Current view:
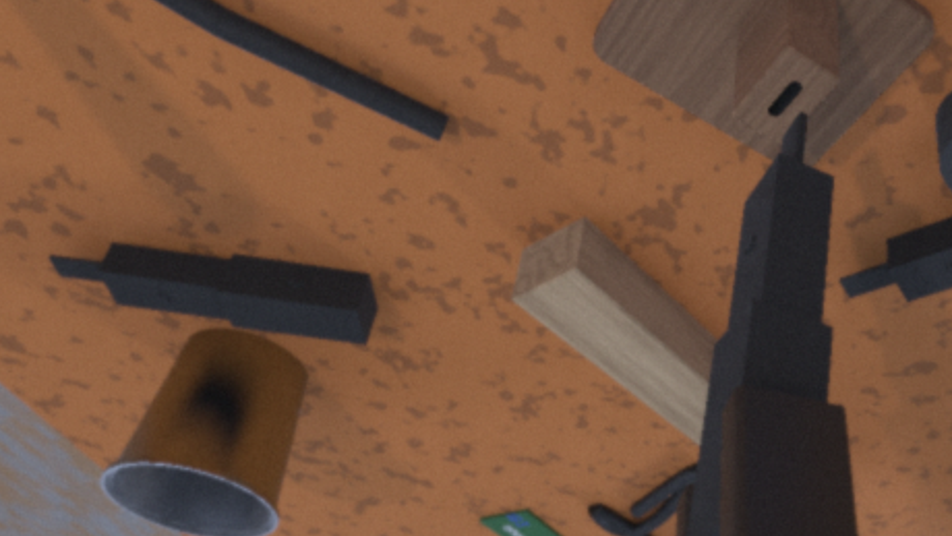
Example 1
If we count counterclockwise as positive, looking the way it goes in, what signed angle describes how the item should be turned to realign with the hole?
-10°
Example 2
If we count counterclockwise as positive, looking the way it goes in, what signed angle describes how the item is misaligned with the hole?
10°
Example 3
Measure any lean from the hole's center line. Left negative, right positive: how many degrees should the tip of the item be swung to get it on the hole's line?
-4°
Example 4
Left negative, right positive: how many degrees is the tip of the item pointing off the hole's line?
4°
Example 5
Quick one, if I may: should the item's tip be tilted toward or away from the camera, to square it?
Away
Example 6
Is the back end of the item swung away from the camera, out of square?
Yes
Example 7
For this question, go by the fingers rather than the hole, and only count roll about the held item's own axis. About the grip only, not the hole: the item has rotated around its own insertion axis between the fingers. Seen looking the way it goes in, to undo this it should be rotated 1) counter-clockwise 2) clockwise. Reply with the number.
1
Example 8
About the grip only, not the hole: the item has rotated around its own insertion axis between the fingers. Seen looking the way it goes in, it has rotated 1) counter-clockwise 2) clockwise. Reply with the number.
2
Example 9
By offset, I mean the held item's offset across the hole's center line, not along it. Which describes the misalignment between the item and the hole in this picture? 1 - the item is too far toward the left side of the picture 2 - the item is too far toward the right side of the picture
2
